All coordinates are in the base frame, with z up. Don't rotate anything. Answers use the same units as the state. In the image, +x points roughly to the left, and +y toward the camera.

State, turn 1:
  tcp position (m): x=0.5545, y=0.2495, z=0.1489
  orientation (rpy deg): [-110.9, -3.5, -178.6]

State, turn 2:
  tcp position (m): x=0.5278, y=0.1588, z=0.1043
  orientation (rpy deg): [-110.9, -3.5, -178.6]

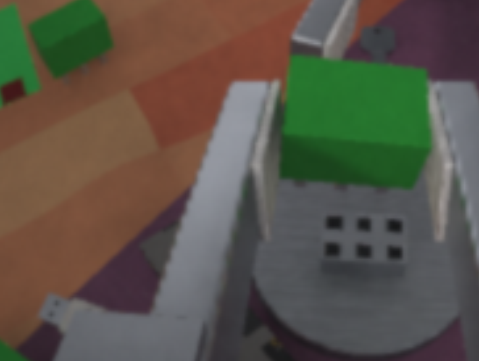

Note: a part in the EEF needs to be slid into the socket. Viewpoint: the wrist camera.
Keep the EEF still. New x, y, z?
x=0.5278, y=0.1588, z=0.1043
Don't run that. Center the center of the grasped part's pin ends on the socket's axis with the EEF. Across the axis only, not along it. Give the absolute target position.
x=0.5160, y=0.1487, z=0.1043
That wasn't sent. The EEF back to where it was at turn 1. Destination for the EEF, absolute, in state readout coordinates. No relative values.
x=0.5545, y=0.2495, z=0.1489
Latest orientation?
[-110.9, -3.5, -178.6]
